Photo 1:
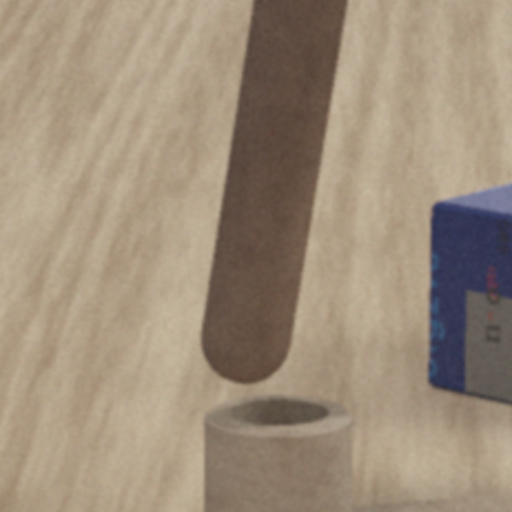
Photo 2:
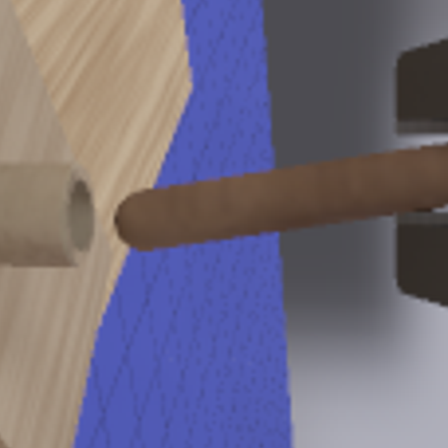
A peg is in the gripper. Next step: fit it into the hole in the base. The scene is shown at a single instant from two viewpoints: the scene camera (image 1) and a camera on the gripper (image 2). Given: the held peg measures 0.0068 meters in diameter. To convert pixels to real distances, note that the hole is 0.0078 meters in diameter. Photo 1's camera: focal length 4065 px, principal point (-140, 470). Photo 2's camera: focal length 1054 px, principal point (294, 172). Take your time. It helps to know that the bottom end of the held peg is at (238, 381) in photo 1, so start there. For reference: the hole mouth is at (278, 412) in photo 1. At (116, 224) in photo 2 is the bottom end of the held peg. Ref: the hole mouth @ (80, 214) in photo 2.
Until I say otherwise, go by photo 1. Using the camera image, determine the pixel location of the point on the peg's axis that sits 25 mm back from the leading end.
(291, 57)
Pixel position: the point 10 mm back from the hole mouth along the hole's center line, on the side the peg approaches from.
(278, 283)
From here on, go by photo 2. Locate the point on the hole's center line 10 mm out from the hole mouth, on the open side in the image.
(171, 215)
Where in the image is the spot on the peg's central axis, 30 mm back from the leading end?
(385, 184)
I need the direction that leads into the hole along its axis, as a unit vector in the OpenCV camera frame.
[-0.99, 0.00, 0.11]
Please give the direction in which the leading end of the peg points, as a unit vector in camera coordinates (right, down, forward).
[-0.98, 0.15, 0.16]
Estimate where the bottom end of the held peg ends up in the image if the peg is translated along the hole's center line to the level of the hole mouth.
(90, 224)
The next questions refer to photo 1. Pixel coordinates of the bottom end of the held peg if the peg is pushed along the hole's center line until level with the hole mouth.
(238, 419)
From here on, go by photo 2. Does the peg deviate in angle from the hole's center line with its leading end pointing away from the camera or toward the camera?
away
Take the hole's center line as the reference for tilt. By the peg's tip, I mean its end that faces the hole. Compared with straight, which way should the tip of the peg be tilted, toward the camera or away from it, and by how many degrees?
Toward the camera, 3°
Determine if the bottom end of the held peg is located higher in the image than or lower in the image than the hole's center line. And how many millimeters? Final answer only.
lower, 1.1 mm
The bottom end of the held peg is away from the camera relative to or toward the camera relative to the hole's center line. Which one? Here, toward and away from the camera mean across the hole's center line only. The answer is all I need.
away
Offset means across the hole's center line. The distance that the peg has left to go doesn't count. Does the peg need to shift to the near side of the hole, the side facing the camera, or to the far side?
near
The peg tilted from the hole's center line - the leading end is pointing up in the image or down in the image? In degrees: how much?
down, 9 deg
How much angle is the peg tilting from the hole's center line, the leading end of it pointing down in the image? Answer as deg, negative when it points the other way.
9
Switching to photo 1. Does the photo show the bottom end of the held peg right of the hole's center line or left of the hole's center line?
left
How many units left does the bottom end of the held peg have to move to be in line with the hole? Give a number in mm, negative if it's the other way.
-3.0
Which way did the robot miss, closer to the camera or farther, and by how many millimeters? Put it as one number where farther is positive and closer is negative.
-2.1 mm
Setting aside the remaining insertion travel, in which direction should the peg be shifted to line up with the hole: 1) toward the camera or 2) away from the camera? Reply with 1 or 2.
2
